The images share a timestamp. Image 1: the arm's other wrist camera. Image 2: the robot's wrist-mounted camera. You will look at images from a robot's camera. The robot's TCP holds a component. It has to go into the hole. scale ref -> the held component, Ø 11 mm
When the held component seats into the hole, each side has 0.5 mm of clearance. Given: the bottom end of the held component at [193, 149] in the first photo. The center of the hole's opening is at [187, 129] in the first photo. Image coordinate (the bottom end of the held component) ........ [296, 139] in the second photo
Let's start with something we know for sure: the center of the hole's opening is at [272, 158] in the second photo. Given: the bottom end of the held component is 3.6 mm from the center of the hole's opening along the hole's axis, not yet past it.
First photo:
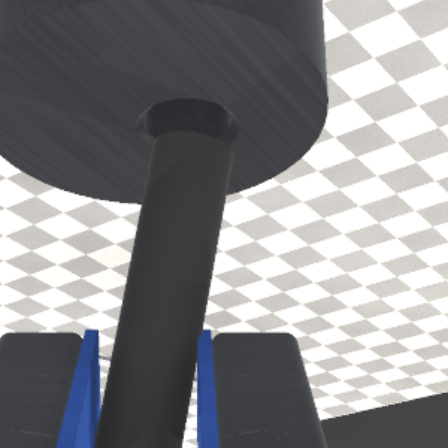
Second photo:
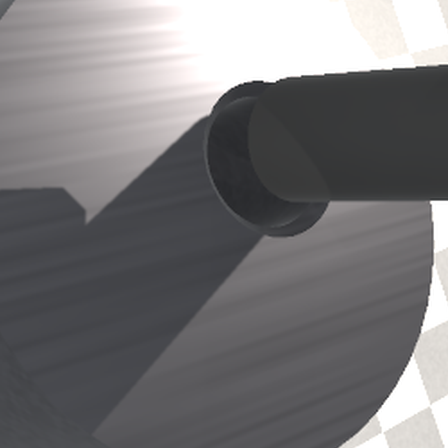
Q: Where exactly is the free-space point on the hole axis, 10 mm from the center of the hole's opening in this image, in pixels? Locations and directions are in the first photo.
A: [187, 191]
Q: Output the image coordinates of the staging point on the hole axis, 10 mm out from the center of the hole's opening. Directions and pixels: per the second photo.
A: [346, 131]
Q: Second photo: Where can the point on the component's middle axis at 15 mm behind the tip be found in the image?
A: [424, 133]
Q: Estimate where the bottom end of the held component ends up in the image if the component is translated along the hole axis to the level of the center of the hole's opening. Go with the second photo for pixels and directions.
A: [271, 148]
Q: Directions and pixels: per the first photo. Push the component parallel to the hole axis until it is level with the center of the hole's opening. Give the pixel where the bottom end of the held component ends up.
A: [193, 127]
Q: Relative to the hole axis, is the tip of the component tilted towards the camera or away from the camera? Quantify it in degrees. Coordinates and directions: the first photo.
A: towards, 8°
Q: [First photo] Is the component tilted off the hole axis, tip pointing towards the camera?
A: yes
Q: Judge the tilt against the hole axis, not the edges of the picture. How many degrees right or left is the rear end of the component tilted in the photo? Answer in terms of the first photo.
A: 10° left.
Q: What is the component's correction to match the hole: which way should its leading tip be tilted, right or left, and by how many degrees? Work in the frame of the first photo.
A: Left, 10 degrees
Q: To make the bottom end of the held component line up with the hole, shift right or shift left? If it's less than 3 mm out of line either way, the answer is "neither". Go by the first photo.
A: neither
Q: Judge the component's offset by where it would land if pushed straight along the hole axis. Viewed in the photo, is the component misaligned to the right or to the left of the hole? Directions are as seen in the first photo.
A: Right
